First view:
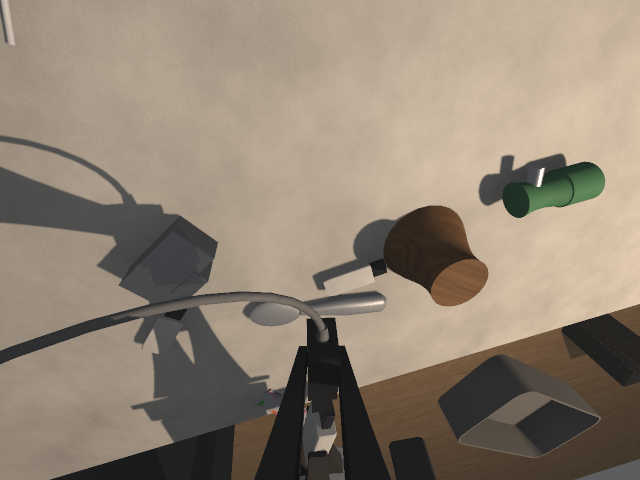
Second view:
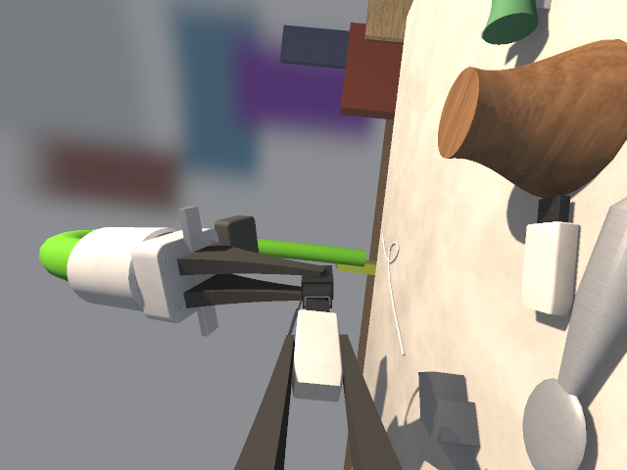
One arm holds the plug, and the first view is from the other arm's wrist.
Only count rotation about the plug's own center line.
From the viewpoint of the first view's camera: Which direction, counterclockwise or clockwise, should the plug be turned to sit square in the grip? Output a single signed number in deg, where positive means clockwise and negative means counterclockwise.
7.5

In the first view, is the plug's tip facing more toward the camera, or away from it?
Toward
